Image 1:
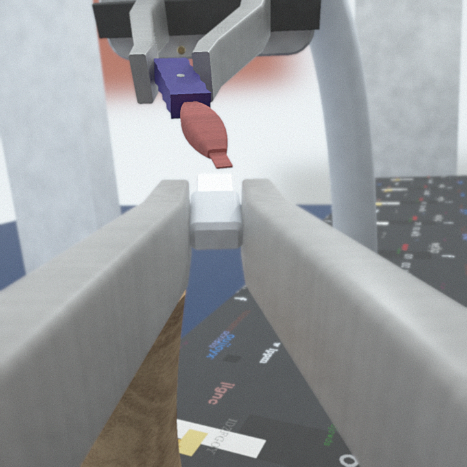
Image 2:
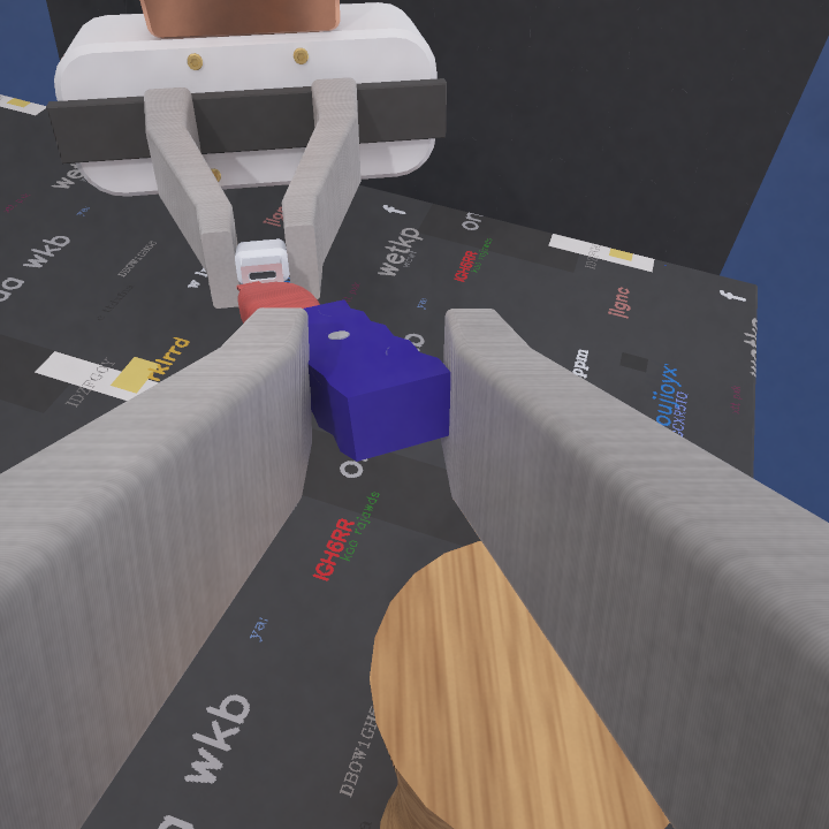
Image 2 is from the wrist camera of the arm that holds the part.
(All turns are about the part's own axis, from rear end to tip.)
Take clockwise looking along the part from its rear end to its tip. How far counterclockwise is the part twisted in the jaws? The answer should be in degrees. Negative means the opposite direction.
+7
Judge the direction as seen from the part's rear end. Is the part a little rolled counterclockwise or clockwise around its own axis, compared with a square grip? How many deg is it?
Counterclockwise, 7 degrees
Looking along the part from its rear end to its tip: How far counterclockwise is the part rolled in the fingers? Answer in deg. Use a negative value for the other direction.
+7
